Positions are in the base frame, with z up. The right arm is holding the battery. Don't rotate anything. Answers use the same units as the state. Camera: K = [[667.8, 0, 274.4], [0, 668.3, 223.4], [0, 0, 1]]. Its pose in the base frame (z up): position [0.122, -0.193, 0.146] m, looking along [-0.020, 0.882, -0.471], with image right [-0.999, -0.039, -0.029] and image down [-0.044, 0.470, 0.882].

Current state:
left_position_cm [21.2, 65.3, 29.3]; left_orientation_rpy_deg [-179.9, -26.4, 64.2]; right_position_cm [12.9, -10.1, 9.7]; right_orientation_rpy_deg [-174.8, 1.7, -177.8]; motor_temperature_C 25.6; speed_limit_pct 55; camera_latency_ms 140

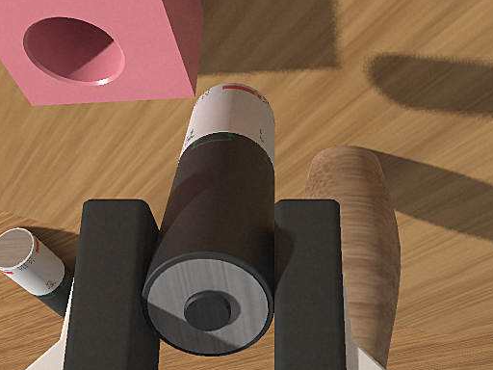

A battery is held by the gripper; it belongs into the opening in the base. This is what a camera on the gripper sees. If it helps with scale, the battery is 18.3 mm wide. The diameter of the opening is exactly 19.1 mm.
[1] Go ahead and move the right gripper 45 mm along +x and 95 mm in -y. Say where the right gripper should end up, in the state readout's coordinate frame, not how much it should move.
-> [17.4, -19.6, 9.7]
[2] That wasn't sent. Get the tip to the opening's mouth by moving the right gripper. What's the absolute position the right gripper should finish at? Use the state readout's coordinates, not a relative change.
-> [16.2, -11.4, 9.1]
